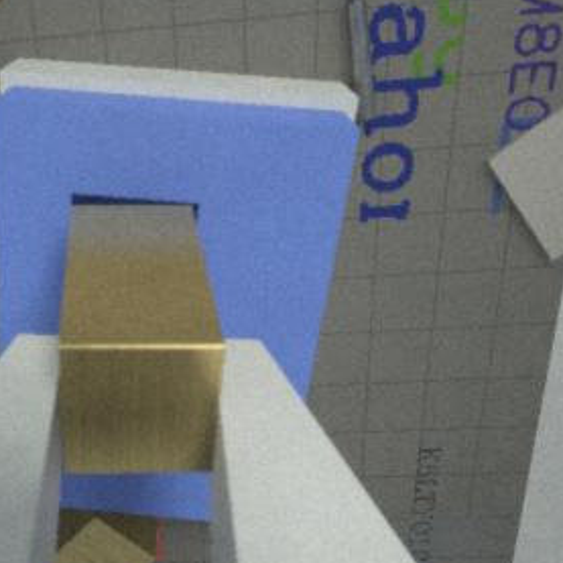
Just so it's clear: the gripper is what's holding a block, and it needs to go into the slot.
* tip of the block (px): x=130, y=259
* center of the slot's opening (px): x=130, y=259
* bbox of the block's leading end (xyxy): [71, 204, 191, 309]
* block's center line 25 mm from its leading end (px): x=134, y=323
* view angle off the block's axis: 25°
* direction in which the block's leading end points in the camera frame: [-0.02, -0.55, 0.84]
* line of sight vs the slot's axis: 21°
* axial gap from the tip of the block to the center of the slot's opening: 10.0 mm
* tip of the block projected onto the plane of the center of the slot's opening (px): x=134, y=241
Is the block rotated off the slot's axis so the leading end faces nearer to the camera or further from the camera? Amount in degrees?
4° nearer
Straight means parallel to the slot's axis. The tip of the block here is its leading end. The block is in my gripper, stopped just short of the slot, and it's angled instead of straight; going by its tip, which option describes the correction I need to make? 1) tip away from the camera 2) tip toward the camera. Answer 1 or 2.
1
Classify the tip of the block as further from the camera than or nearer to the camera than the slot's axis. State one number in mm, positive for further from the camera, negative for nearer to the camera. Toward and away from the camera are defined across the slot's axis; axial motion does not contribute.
-3.8
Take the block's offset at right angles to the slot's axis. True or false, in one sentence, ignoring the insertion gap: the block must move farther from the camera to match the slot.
True, it must move farther from the camera.
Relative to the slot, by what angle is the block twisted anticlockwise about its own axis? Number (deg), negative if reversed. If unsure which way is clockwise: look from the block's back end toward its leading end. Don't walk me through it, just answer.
3
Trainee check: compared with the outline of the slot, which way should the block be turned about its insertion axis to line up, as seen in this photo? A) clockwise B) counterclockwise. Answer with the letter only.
A
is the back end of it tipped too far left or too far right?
right
